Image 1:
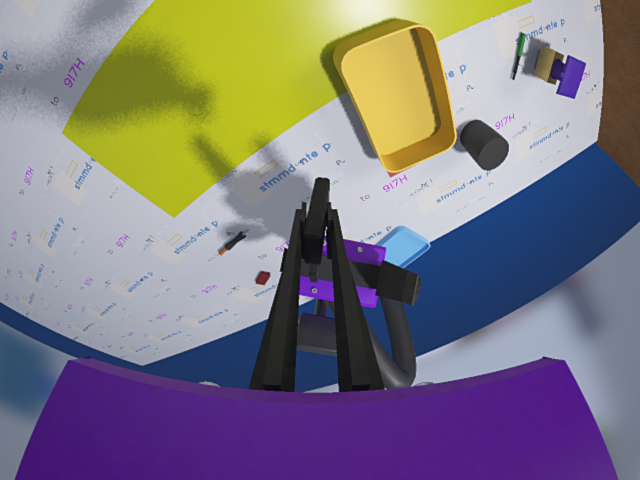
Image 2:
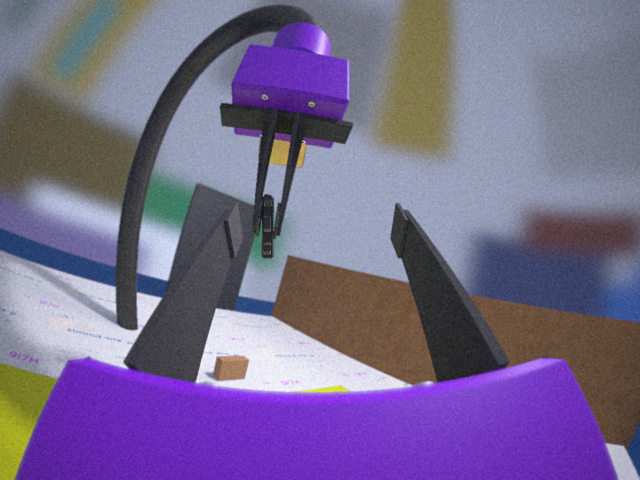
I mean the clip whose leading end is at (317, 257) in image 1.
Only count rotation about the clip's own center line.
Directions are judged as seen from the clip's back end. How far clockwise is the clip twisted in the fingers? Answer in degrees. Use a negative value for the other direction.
7
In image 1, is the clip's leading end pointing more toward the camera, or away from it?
Away
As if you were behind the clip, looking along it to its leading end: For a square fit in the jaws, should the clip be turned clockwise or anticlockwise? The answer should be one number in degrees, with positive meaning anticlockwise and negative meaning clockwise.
7
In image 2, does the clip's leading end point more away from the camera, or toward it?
Toward
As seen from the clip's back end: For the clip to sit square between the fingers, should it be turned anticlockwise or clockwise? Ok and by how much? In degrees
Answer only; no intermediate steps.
7° anticlockwise
